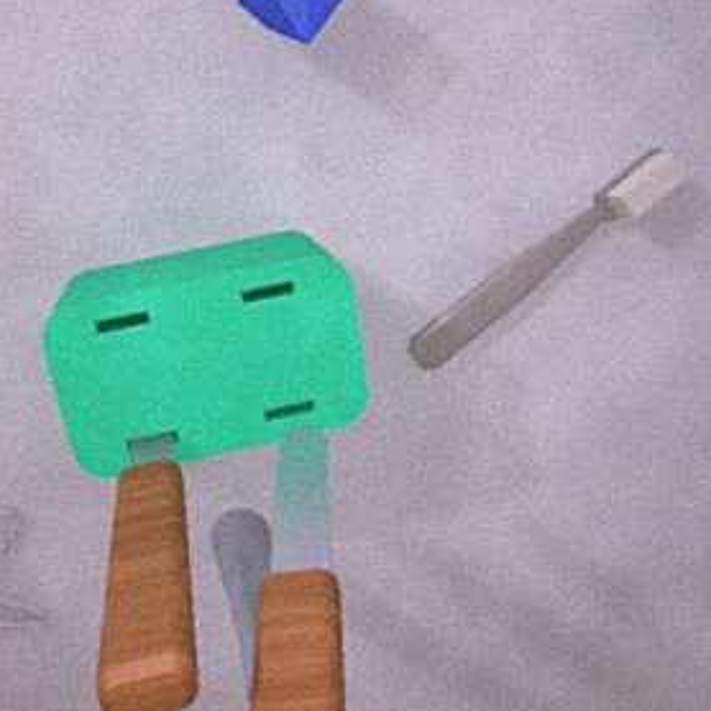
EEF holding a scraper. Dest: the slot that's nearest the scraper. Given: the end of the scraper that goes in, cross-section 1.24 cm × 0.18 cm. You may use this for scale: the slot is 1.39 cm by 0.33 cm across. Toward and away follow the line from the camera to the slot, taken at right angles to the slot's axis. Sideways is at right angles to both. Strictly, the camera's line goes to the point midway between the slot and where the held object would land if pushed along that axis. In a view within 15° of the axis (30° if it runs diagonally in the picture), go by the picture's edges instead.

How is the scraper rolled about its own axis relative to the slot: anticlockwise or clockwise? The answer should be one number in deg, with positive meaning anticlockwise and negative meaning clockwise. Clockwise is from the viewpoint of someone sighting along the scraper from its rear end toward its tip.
2

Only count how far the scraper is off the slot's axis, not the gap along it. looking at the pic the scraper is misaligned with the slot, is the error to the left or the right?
to the right

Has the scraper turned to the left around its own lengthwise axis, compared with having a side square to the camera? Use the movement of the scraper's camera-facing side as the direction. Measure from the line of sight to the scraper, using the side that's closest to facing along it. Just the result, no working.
Yes

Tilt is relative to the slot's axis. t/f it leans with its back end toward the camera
false

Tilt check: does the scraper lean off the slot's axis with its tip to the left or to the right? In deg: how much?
Right, 15°
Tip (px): (303, 426)
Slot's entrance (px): (290, 411)
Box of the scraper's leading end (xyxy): [290, 423, 316, 429]
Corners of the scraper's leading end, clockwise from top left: (290, 427), (316, 423), (316, 426), (290, 429)
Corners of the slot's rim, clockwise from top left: (264, 412), (313, 401), (314, 411), (266, 422)
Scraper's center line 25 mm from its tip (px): (302, 488)
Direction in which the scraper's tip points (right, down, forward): [0.06, -0.48, 0.88]
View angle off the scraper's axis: 35°
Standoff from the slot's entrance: 11.1 mm
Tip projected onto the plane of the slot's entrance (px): (296, 411)
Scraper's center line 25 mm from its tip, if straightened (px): (323, 469)
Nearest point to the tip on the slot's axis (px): (297, 427)
